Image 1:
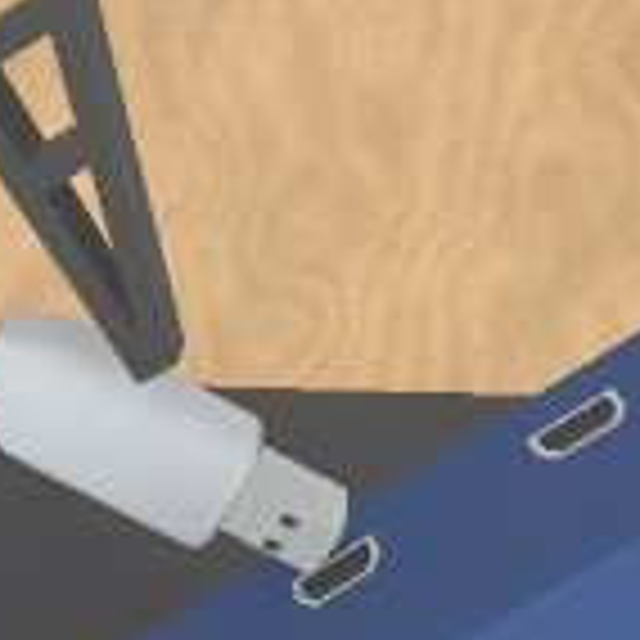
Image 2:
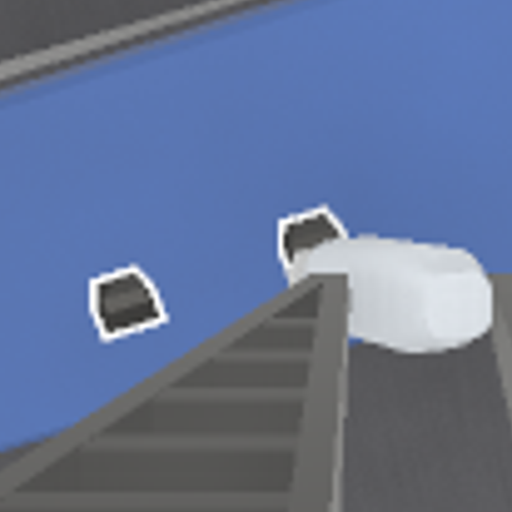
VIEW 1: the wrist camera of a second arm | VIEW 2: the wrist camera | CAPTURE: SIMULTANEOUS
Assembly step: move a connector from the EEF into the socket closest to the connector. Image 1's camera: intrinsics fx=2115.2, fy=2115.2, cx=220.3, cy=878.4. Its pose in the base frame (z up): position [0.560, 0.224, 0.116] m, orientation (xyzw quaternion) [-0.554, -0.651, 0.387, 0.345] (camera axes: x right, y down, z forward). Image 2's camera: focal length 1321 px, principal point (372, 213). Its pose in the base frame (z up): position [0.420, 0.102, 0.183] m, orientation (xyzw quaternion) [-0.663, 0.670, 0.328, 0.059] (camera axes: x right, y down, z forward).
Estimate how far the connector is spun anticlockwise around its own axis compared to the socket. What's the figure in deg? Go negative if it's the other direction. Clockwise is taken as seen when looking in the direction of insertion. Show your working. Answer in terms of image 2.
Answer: Across its tip, its midline runs from (312, 248) to (314, 299)
Matched to the socket, that would run from (305, 250) to (321, 297)
So it's rolled about 18° clockwise
Answer: -18

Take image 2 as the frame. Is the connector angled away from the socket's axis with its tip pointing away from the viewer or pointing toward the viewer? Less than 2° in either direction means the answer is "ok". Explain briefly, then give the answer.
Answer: Tip at (313, 274)
30 mm back along its center line: (415, 296)
If it were straight, that would be at (302, 345)
The difference has a component of 56.0 px toward the viewer
At about 7.88 px/mm, that's 56.0 / 7.88 = 7.1 mm
Its back end leans asin(7.1 / 30) = 14° that way, so its tip points away from the viewer
Answer: Away

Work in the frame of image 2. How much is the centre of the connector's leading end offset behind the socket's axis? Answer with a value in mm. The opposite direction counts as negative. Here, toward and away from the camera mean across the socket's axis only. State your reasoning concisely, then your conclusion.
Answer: Image 2: tip at (313, 274), socket at (312, 243)
Image 1: tip at (328, 537), socket at (337, 573)
Let g be the gap along the axis, d the offset away from image 2's camera, and s the offset to the right in image 2
s ≈ 0.8 mm
In image 2 it looks 4.3 mm out along the axis: 0.26 g + 0.96 d - 0.01 s = 4.3
In image 1 it looks 3.7 mm out along the axis: 0.94 g + 0.3 d + 0.18 s = 3.7
Solving: g = 2.6 mm, d = 3.8 mm
Answer: +3.8

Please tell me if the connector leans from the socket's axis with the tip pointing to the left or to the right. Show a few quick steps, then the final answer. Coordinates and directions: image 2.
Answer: Tip at (313, 274)
30 mm back along its center line: (415, 296)
If it were straight, that would be at (302, 345)
The difference has a component of 104.3 px to the right
At about 8.26 px/mm, that's 104.3 / 8.26 = 12.6 mm
Its back end leans asin(12.6 / 30) = 25° that way, so its tip points to the left
Answer: Left
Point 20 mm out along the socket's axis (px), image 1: (238, 414)
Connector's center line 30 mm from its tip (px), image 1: (76, 405)
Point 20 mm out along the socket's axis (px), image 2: (305, 284)
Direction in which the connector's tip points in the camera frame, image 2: [-0.45, -0.05, 0.89]
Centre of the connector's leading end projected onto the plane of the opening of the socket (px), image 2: (314, 269)
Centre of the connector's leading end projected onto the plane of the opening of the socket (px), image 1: (340, 557)

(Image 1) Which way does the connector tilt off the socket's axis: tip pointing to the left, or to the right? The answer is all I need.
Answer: Right

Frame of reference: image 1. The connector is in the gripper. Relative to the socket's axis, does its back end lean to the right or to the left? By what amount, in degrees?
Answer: Left, 29°
